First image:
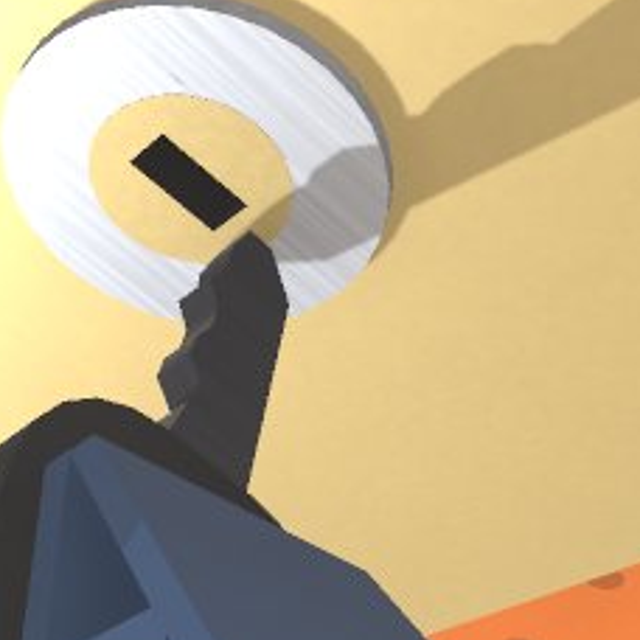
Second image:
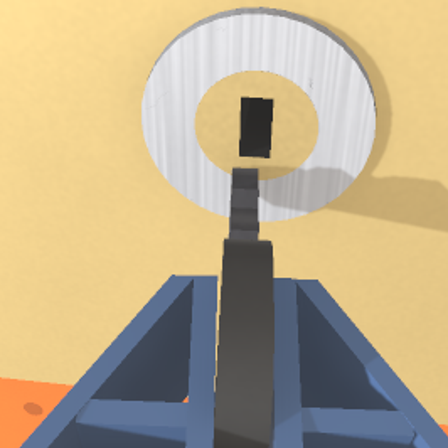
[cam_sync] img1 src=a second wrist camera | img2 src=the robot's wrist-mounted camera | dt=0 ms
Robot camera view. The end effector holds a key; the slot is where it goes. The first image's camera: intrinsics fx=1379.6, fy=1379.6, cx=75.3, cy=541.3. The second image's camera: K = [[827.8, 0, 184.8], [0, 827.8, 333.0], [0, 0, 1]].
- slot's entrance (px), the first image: [188, 183]
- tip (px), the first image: [245, 251]
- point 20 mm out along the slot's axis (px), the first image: [90, 444]
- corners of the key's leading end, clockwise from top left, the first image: [219, 252], [250, 229], [271, 249], [240, 271]
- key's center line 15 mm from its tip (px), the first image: [198, 428]
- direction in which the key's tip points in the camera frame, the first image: [0.24, -0.76, 0.61]
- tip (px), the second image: [244, 175]
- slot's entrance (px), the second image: [255, 128]
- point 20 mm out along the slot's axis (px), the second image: [232, 260]
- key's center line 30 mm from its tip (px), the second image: [238, 400]
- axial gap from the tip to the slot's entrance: 0 mm
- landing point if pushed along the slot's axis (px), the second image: [244, 174]
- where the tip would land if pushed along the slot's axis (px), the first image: [246, 247]
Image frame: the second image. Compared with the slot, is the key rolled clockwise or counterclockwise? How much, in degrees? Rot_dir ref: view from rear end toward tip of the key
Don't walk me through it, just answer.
clockwise, 2°
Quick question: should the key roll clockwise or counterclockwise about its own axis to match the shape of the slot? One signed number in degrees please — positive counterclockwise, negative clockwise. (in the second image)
2
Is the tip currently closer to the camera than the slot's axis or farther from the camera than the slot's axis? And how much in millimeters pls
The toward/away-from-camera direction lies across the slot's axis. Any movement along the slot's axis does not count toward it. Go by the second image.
farther, 5 mm
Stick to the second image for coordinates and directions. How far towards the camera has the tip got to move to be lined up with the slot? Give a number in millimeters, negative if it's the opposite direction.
5
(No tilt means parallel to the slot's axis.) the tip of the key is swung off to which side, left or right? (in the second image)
left
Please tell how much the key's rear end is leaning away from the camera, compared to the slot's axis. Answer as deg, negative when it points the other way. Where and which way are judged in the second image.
-1
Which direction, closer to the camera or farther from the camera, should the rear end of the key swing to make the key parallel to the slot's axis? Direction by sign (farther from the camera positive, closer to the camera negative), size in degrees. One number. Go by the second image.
1
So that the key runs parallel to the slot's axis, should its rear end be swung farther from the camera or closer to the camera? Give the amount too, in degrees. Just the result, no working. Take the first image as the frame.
farther, 5°
